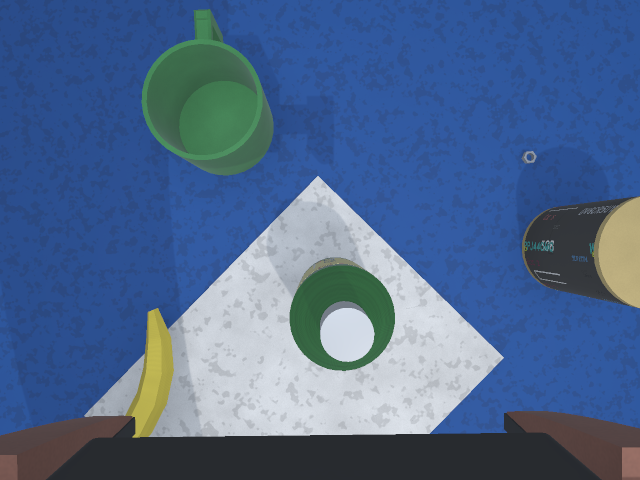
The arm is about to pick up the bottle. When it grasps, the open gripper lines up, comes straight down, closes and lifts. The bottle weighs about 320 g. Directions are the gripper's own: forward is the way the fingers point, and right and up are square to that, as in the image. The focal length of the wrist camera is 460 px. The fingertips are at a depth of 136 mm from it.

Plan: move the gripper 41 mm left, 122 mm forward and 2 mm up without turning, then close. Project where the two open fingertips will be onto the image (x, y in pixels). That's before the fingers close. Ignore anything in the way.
(149, 332) and (343, 330)

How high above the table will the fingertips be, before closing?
144 mm

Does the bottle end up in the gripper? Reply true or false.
false

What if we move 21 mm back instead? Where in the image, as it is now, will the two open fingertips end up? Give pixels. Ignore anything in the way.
(101, 460) and (538, 455)

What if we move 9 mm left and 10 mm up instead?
(104, 392) and (473, 388)

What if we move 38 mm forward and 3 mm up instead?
(175, 377) and (463, 373)
